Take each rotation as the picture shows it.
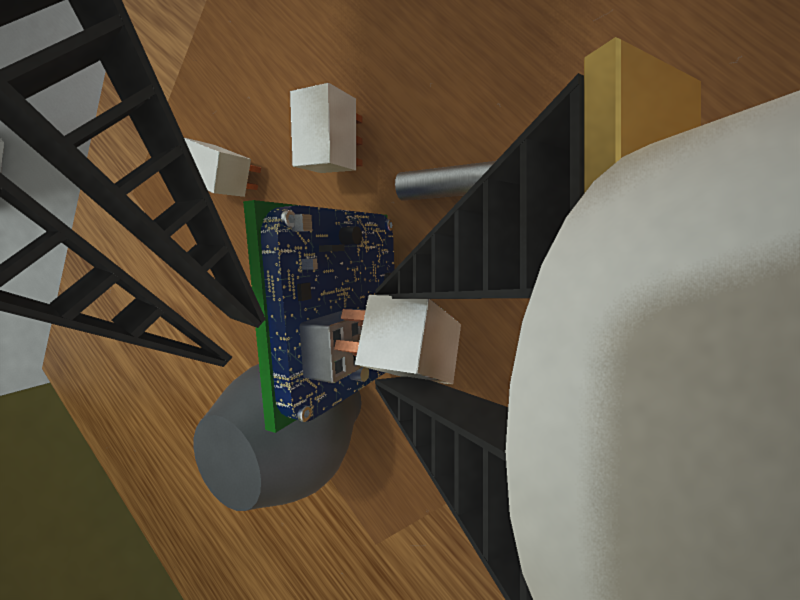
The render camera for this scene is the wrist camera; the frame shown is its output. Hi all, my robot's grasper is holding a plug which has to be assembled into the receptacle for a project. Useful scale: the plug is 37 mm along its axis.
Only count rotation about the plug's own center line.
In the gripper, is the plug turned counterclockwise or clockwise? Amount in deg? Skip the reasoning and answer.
17 deg clockwise
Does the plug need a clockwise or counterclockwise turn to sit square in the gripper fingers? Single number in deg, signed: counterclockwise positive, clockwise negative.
17
